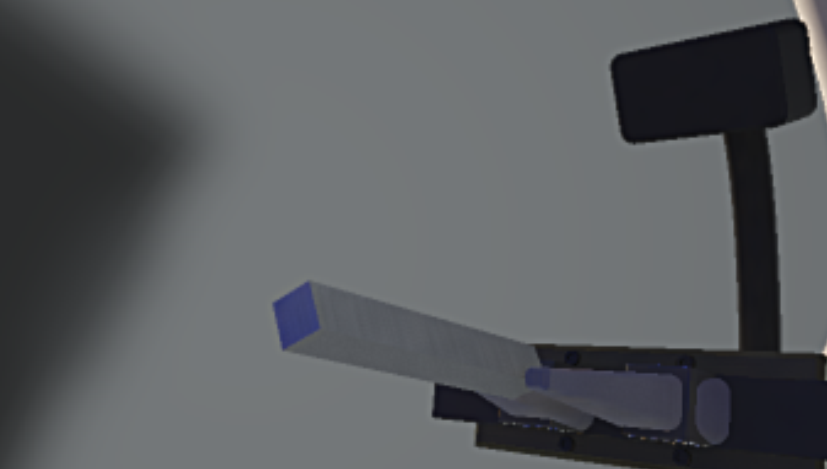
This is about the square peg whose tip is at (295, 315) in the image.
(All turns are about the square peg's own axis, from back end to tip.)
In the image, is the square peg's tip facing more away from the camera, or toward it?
toward
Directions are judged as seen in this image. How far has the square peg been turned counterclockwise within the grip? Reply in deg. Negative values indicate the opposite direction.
25.6
